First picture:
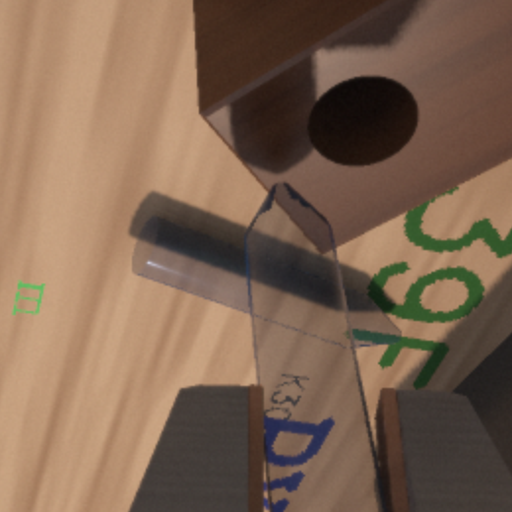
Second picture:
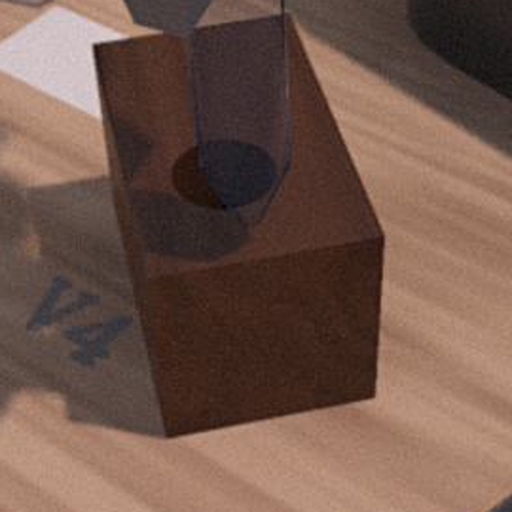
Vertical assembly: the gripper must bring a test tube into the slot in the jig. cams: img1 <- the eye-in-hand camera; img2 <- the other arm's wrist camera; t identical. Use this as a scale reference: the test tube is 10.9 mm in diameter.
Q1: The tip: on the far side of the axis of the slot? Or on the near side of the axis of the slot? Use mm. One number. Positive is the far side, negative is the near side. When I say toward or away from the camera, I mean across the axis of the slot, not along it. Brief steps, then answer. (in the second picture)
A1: The second picture: tip at (250, 220), slot at (223, 173)
The first picture: tip at (281, 190), slot at (363, 122)
Let g be the gap along the axis, d the offset away from the second picture's camera, and s the offset to the right in the second picture
s ≈ 3.1 mm
In the second picture it looks -6.0 mm out along the axis: 0.75 g + 0.66 d - 0.01 s = -6.0
In the first picture it looks -12.2 mm across the axis (right is positive): 0.99 d + 0.13 s = -12.2
Solving: g = 3.2 mm, d = -12.7 mm
Answer: -12.7
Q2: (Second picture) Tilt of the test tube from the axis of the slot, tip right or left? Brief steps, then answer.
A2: Tip at (250, 220)
30 mm back along its center line: (234, 16)
If it were straight, that would be at (241, 17)
The difference has a component of 7.5 px left
At about 9.28 px/mm, that's 7.5 / 9.28 = 0.8 mm
Its rear end leans asin(0.8 / 30) = 2° that way, so its tip points right
Answer: Right
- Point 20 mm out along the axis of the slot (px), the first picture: (389, 228)
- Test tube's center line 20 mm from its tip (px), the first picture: (296, 298)
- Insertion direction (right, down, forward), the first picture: [-0.04, -0.70, 0.71]
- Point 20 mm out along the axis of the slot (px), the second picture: (216, 49)
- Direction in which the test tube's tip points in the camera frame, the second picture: [0.06, 0.71, 0.70]
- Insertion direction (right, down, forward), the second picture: [0.03, 0.70, 0.71]
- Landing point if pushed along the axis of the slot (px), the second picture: (251, 238)
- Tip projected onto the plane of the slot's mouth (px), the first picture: (279, 174)
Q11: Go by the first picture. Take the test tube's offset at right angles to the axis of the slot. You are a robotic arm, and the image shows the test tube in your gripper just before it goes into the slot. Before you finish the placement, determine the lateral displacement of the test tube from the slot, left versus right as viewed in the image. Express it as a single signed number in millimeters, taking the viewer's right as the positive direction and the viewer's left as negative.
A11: -11.8 mm
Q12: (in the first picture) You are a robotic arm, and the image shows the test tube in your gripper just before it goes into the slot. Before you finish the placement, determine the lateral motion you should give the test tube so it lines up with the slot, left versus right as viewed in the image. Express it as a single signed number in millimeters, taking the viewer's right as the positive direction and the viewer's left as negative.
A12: +11.8 mm
